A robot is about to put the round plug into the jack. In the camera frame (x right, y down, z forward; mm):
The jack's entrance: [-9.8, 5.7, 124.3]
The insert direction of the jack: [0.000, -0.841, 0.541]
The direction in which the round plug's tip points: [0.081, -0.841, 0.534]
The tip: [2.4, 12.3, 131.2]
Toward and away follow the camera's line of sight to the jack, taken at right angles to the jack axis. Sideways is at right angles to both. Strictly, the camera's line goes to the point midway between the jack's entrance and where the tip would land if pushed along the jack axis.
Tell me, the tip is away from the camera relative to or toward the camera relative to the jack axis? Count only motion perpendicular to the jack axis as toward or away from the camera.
away
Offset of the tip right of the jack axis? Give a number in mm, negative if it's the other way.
+13
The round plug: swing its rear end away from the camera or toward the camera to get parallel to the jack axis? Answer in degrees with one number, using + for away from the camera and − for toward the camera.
-0.5
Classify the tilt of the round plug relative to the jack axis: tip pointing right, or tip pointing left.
right
